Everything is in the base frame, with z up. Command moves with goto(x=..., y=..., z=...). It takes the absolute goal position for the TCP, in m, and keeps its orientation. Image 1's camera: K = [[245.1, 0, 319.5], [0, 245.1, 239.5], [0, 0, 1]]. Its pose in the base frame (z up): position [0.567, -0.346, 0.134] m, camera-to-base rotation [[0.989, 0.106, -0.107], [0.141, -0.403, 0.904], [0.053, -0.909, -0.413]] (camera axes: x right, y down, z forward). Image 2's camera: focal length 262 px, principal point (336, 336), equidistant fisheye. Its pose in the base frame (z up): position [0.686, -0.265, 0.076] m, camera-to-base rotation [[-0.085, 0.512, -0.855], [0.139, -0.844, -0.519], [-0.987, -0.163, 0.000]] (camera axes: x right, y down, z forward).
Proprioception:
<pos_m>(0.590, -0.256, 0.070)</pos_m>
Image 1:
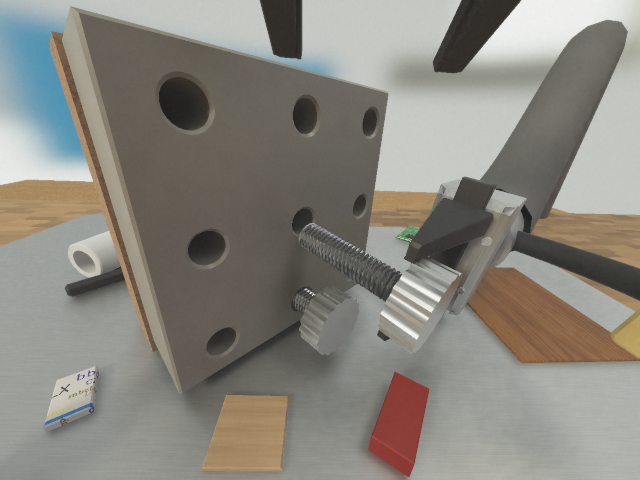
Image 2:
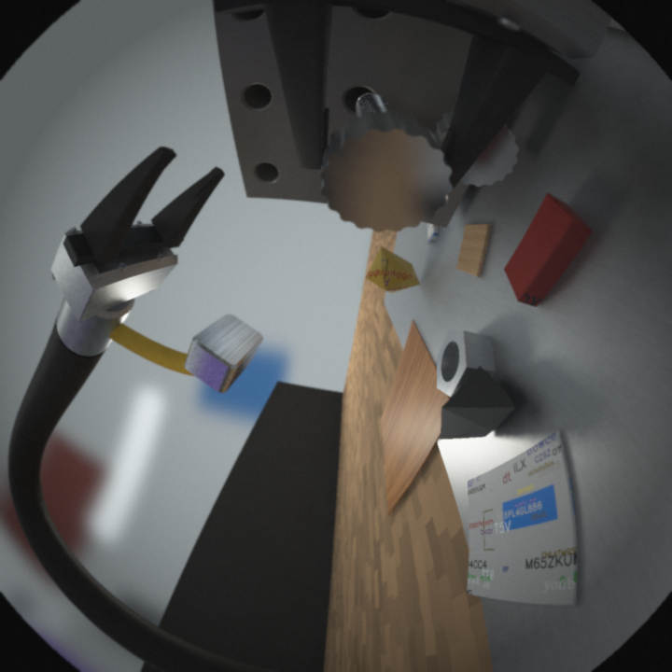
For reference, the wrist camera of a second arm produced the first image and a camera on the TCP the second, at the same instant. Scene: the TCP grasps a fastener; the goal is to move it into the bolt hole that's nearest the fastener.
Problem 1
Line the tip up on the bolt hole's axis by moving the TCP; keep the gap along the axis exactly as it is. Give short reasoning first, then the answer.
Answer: Now at (0.590, -0.256, 0.070)
Move by (0.000, 0.001, 0.006)
x: 0.590 + 0.000 = 0.590
y: -0.256 + 0.001 = -0.255
z: 0.070 + 0.006 = 0.076
Answer: goto(x=0.590, y=-0.255, z=0.076)
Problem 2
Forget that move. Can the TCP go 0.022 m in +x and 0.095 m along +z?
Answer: goto(x=0.612, y=-0.256, z=0.165)
